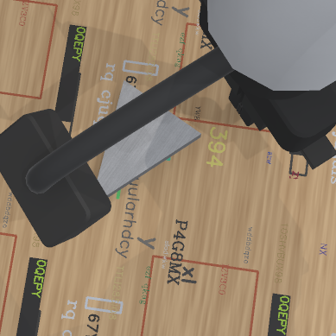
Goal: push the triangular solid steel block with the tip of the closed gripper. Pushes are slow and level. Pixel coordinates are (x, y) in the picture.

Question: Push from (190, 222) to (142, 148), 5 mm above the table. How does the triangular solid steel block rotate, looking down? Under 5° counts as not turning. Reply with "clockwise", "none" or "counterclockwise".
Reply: none
